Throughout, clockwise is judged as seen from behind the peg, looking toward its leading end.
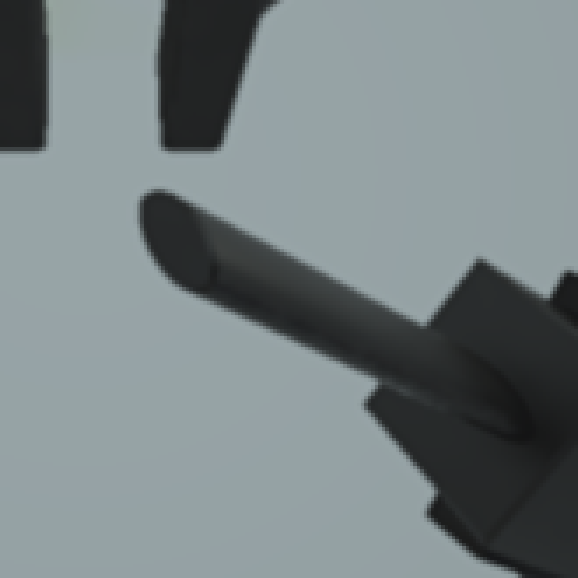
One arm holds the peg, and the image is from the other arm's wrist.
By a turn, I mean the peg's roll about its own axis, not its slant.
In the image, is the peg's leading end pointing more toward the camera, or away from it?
Toward

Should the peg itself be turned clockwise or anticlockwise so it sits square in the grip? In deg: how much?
10.5 deg clockwise
